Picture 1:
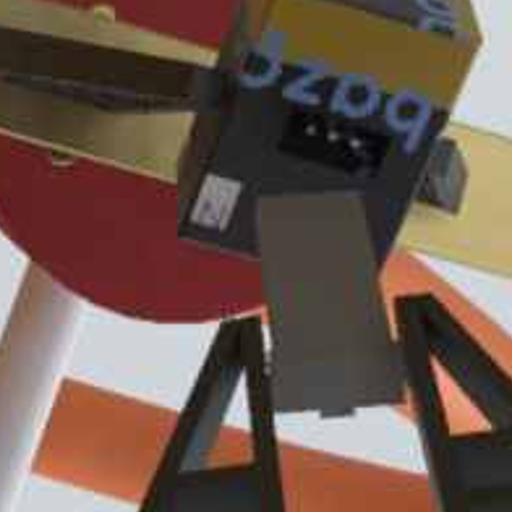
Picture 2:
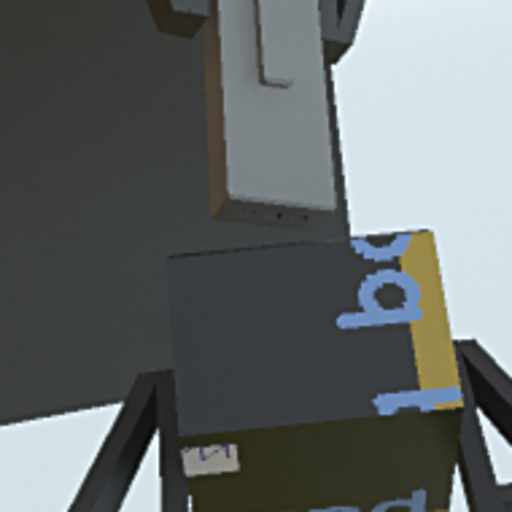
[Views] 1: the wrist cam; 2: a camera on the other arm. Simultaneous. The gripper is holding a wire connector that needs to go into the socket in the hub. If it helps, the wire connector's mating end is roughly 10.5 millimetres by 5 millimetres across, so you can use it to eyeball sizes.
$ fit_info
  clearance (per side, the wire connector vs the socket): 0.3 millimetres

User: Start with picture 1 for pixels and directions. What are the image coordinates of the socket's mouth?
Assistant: (334, 144)

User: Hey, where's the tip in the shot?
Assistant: (307, 213)

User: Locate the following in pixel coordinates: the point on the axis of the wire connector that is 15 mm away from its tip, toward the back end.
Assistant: (323, 302)

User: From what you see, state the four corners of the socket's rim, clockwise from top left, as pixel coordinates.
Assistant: (293, 107), (392, 136), (373, 180), (275, 151)

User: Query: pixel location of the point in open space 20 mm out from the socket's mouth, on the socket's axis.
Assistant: (349, 252)

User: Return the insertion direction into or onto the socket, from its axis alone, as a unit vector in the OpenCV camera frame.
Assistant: [-0.04, -0.34, 0.94]

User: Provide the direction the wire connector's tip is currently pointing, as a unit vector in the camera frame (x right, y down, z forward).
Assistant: [-0.08, -0.35, 0.93]

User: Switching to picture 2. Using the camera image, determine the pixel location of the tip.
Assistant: (273, 215)

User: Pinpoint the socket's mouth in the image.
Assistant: (309, 319)

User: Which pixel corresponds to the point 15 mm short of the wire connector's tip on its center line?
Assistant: (264, 76)

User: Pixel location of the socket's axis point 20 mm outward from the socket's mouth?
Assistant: (285, 128)

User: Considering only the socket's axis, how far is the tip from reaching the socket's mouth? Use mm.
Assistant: 8.9 mm

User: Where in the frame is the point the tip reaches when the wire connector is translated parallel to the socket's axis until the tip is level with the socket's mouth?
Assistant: (284, 305)

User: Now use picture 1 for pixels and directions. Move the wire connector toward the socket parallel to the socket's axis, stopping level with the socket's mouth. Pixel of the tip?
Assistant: (302, 166)

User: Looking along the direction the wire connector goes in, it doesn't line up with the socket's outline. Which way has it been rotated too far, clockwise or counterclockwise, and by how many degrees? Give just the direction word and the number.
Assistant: counterclockwise 21

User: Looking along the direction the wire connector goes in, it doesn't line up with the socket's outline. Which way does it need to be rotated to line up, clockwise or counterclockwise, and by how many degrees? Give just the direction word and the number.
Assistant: clockwise 21

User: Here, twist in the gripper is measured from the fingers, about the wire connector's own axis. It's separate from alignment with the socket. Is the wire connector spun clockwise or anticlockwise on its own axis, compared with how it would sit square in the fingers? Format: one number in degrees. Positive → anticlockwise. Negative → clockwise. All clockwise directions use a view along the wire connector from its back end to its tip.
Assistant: -4

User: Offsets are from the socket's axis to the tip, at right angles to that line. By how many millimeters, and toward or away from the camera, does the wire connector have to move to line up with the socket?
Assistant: 2.3 mm toward the camera.

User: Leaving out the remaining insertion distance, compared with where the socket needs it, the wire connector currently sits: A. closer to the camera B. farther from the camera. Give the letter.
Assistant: B

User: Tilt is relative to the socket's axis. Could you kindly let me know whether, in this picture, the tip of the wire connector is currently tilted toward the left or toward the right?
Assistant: The tip is tilted toward the left.

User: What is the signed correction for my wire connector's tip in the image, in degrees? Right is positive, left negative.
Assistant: 2°

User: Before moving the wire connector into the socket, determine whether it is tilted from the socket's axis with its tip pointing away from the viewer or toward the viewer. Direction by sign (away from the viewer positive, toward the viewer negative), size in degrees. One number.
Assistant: -1
